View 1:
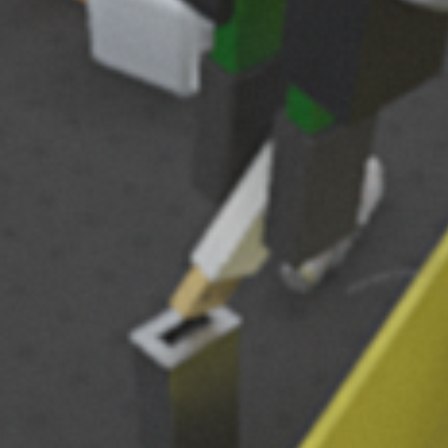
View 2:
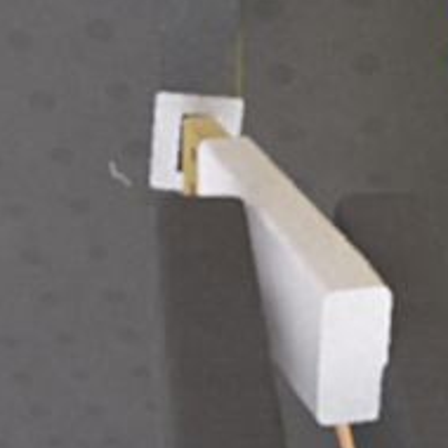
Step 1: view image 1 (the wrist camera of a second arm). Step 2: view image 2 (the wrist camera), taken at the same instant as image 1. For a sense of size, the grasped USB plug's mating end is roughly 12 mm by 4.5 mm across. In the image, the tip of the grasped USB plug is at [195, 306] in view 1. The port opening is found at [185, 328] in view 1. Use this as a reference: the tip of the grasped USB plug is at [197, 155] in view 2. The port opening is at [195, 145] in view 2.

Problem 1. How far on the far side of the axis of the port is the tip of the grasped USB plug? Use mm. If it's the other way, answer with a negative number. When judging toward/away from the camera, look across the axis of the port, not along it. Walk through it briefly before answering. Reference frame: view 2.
View 2: tip at [197, 155], port at [195, 145]
View 1: tip at [195, 306], port at [185, 328]
Let g be the gap along the axis, d the offset away from view 2's camera, and s the offset to the right in view 2
s ≈ 0.4 mm
In view 2 it looks 1.5 mm out along the axis: 0.71 g + 0.7 d = 1.5
In view 1 it looks 4.4 mm out along the axis: 0.7 g - 0.48 d - 0.52 s = 4.4
Solving: g = 4.7 mm, d = -2.7 mm
So: -2.7

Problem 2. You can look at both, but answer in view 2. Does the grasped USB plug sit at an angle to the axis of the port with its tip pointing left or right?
left

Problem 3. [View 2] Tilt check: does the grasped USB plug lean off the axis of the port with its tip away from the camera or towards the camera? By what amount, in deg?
25 deg away
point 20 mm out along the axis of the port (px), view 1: [182, 256]
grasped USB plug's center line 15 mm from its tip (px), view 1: [230, 254]
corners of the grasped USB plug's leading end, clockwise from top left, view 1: [169, 303], [207, 294], [220, 309], [182, 319]
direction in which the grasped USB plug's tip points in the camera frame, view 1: [-0.50, 0.70, 0.51]
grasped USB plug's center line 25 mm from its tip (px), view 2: [256, 231]
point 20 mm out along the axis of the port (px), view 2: [192, 253]
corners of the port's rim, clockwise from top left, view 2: [180, 113], [215, 115], [208, 175], [175, 172]
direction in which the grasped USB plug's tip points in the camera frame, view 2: [-0.16, -0.22, 0.96]
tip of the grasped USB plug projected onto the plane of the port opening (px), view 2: [198, 132]
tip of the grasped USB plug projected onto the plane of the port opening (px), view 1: [195, 322]

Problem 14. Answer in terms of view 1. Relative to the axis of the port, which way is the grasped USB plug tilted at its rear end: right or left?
right
